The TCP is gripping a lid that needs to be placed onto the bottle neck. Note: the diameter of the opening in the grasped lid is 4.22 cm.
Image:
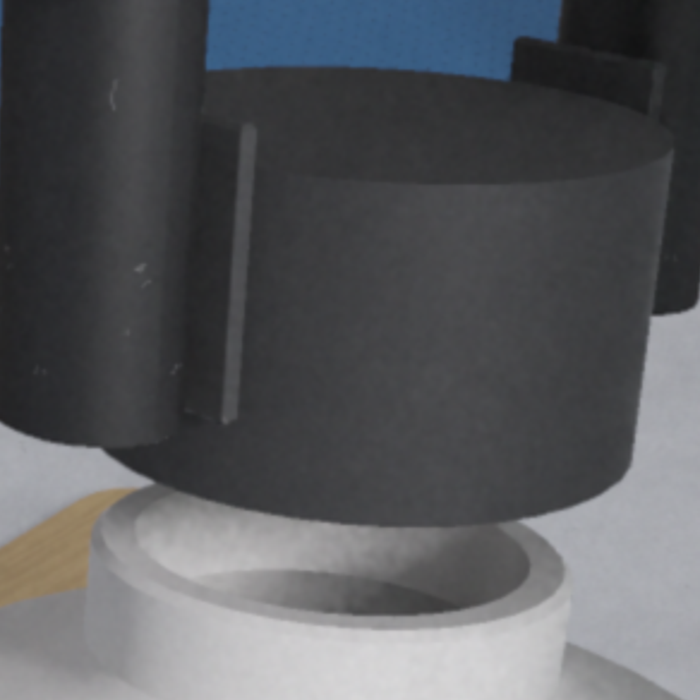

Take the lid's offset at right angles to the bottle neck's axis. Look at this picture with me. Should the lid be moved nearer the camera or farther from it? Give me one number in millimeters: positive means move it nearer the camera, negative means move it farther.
-1.0 mm

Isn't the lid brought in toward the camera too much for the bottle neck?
Yes

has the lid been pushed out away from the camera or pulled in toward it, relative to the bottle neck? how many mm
pulled in toward the camera, 1.0 mm

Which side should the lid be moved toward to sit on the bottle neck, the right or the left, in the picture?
left

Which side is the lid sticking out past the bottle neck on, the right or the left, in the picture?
right
